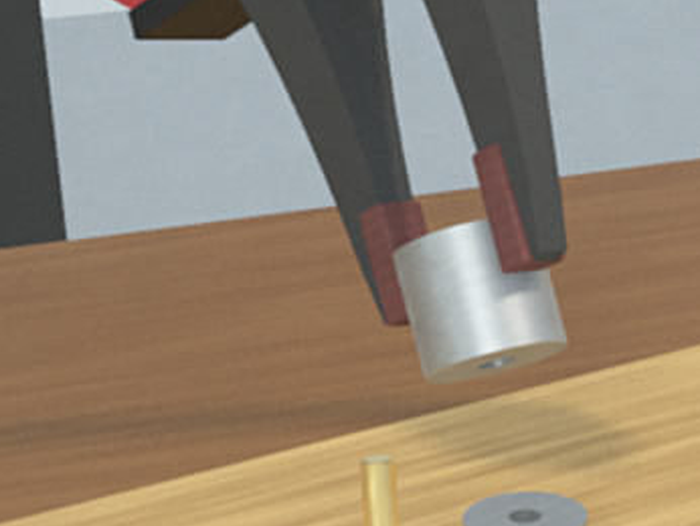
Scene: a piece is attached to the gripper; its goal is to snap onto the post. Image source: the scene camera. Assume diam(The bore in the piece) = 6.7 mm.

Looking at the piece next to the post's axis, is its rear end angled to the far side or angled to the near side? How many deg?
Far side, 17 degrees

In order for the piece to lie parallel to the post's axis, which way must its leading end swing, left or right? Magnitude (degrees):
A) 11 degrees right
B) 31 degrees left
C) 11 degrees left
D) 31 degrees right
C

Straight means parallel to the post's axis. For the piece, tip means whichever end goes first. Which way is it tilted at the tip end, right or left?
right

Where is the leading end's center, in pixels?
(497, 363)

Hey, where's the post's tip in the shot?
(377, 458)

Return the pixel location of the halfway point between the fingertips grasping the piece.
(475, 294)

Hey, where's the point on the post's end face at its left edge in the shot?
(362, 459)

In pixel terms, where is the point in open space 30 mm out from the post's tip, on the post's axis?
(366, 283)

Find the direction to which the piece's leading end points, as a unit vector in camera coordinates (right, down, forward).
[0.26, 0.97, -0.04]

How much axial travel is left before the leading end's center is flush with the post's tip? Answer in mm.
16 mm

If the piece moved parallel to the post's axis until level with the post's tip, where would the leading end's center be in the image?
(501, 458)
